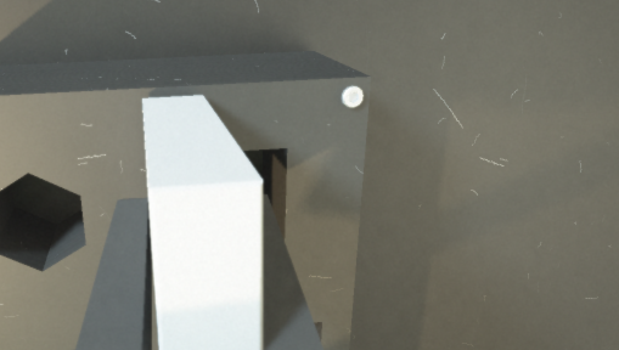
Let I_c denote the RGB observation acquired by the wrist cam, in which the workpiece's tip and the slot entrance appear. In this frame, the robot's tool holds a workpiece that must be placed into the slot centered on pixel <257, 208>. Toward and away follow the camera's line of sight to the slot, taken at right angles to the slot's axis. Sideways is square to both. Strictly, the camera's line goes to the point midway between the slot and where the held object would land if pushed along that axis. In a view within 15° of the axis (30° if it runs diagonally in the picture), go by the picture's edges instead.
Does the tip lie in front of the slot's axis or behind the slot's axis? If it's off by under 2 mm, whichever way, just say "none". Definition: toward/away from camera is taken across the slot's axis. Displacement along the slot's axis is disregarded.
In front
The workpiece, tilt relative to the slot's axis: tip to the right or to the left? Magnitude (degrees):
1 degree left
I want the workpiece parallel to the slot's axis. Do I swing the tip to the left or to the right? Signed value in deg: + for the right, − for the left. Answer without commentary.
1
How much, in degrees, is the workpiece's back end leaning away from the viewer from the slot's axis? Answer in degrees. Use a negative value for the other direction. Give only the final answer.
-2
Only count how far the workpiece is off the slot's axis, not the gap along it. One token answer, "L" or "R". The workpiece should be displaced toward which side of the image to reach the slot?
R
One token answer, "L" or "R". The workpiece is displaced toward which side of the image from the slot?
L
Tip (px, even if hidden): [175, 160]
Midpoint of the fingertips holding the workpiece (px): [192, 205]
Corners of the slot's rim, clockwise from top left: [228, 151], [287, 148], [284, 261], [230, 265]
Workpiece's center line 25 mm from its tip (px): [182, 188]
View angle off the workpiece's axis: 17 degrees
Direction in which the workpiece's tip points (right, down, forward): [-0.10, -0.30, 0.95]
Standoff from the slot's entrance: 2.3 mm
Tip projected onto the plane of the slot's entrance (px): [175, 158]
